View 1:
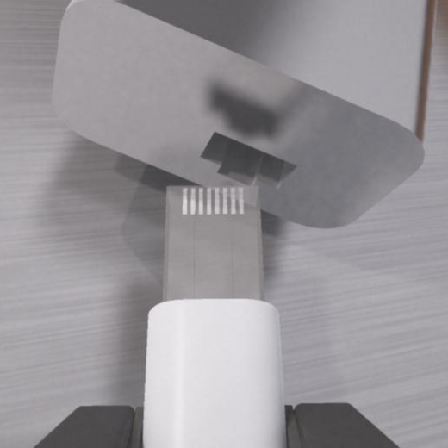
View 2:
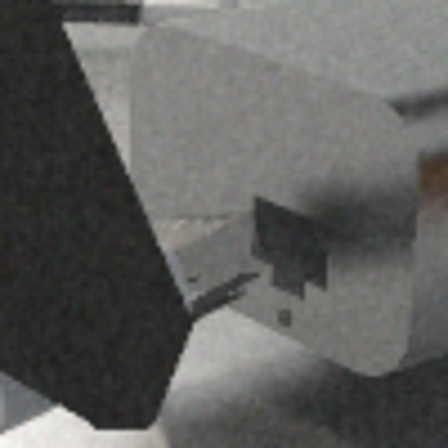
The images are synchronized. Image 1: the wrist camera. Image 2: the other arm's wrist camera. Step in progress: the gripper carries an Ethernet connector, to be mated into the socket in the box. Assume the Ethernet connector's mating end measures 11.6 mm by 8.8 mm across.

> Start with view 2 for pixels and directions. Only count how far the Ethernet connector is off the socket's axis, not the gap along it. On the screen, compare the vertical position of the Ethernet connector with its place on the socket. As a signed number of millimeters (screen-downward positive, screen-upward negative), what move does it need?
+1.8 mm
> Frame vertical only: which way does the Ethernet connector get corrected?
Toward the bottom
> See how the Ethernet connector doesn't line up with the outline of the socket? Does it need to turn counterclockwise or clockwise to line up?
clockwise
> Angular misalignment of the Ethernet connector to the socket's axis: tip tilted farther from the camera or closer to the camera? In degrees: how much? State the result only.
farther, 15 degrees
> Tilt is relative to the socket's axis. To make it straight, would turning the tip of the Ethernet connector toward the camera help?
Yes
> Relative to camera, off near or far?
Far
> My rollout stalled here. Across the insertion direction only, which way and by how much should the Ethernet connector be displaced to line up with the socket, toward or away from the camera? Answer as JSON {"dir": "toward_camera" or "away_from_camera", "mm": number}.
{"dir": "toward_camera", "mm": 2.7}
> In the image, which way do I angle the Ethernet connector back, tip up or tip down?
Tip down
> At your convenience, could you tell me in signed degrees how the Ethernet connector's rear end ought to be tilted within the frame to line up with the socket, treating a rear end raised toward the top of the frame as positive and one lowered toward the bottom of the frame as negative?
+8°
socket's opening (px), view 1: [247, 161]
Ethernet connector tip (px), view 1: [213, 195]
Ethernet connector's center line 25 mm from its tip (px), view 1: [214, 403]
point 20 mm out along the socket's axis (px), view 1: [208, 295]
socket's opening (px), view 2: [289, 242]
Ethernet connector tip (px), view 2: [216, 244]
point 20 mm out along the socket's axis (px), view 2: [138, 282]
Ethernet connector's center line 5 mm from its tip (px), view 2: [189, 258]
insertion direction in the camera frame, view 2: [0.80, -0.20, 0.57]
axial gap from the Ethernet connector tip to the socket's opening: 7.3 mm
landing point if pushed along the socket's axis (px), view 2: [270, 230]
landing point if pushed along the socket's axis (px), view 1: [227, 151]
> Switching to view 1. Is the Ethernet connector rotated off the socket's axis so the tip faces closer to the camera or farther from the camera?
closer
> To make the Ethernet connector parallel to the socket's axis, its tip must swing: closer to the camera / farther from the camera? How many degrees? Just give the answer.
farther, 4 degrees
